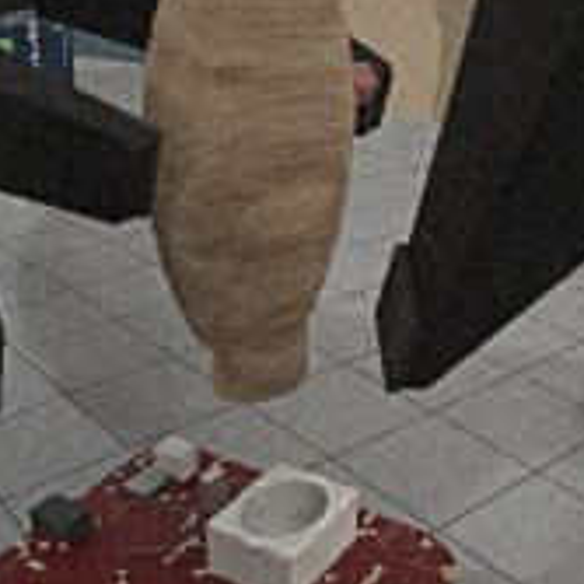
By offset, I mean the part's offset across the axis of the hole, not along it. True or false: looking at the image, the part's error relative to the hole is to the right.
False
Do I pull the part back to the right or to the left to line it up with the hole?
right
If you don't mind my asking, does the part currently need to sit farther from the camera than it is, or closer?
closer
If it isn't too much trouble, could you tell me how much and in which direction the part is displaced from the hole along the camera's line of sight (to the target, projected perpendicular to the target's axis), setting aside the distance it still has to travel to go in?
3.2 mm away from the camera
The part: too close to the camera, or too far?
Too far
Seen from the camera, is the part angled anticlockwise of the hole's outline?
No
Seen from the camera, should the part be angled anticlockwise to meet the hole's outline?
Yes
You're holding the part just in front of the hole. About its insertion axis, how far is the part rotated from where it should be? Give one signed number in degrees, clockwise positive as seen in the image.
+5°
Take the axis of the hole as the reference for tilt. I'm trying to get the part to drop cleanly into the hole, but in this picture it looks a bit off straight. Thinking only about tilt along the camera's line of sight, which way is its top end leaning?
Away from the camera
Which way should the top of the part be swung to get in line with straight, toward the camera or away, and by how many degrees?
Toward the camera, 5°
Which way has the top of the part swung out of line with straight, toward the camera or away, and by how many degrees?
Away from the camera, 5°
